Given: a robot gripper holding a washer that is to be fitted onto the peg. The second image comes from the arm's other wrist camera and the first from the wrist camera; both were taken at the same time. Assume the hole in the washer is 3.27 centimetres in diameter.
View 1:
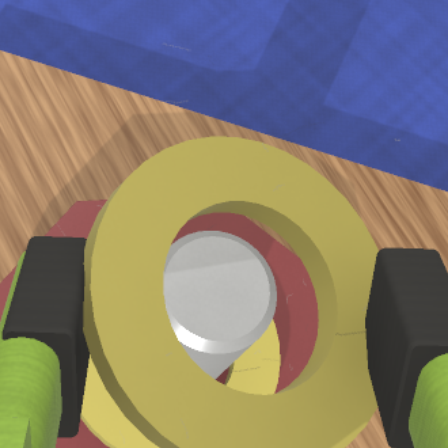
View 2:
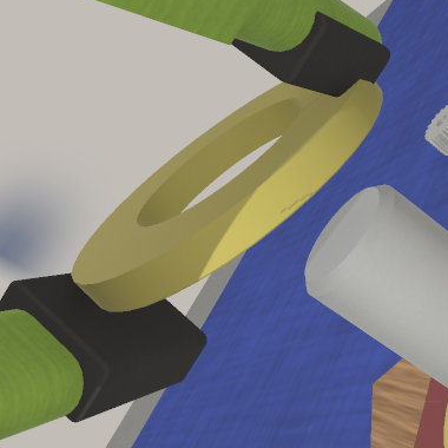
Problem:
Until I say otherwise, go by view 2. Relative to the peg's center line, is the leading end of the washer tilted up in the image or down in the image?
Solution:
Down

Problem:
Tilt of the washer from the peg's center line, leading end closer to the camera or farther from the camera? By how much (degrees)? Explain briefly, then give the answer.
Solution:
If it were straight, the washer would be seen about 80° from end-on
It's seen about 75° from end-on
Its tail end leans 80 - 75 = 5° closer to the camera, so its leading end points farther from the camera
So: Farther, 5°

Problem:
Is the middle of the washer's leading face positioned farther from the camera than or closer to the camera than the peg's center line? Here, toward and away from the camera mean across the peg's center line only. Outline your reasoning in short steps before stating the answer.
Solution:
View 2: leading end at [242, 185], peg at [341, 232]
View 1: leading end at [237, 302], peg at [217, 287]
Let g be the gap along the axis, d the offset away from view 2's camera, and s the offset downward in view 2
s ≈ 3.5 mm
In view 2 it looks 18.0 mm out along the axis: 0.95 g + 0.32 d = 18.0
In view 1 it looks 4.2 mm across the axis (right is positive): -0.75 d - 0.66 s = 4.2
Solving: g = 21.9 mm, d = -8.7 mm
So: Closer
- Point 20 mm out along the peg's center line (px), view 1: [240, 255]
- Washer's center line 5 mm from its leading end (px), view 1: [251, 295]
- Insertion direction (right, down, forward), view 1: [-0.15, 0.41, 0.90]
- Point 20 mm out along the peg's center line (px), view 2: [256, 170]
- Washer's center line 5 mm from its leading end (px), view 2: [223, 163]
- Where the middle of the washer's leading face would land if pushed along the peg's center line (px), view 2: [342, 257]
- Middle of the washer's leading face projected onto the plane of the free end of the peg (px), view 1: [211, 333]
